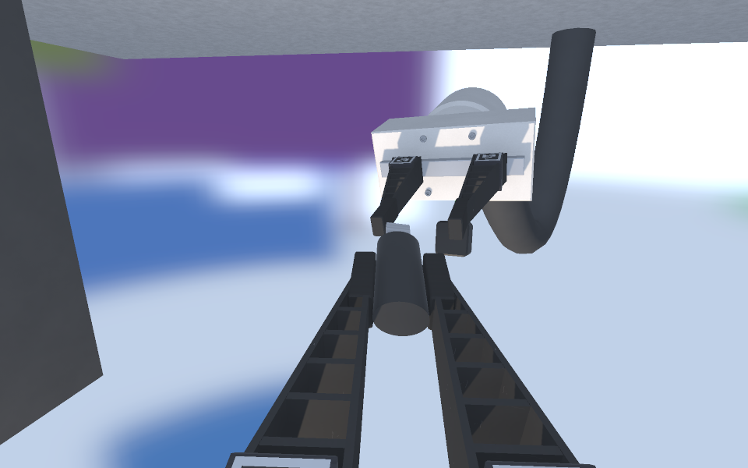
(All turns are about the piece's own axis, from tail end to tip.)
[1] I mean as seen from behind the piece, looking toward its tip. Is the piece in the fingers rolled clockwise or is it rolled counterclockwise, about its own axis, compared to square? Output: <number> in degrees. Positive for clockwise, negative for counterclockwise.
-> 6
